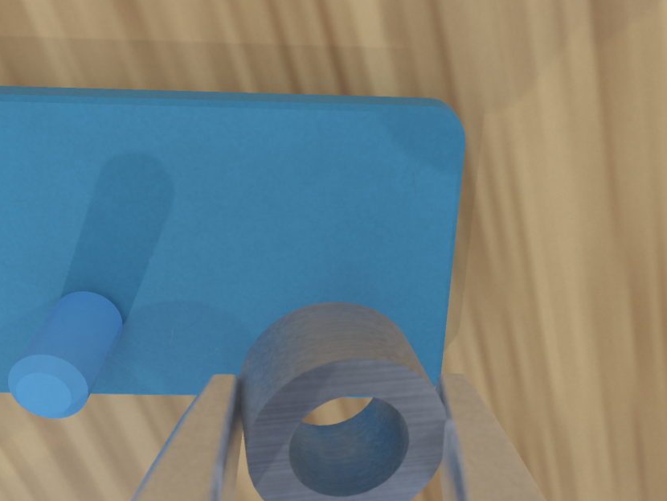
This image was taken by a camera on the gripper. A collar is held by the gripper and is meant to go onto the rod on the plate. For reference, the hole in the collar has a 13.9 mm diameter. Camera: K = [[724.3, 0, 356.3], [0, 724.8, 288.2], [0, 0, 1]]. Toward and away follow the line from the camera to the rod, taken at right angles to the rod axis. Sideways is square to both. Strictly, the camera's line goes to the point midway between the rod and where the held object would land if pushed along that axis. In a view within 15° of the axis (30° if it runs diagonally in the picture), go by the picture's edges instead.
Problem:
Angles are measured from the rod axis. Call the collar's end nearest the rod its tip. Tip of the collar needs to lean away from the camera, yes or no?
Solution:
No

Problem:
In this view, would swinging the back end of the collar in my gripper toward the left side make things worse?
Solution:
No

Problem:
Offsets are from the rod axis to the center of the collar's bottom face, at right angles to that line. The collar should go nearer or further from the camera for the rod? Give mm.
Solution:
Further, 19 mm.

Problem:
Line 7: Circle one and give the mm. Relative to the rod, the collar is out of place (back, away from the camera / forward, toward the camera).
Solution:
Forward, toward the camera, 19 mm

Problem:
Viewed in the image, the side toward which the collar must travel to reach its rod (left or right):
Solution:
Left

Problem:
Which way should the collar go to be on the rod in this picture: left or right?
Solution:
left

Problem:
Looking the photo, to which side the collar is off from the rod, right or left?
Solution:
Right
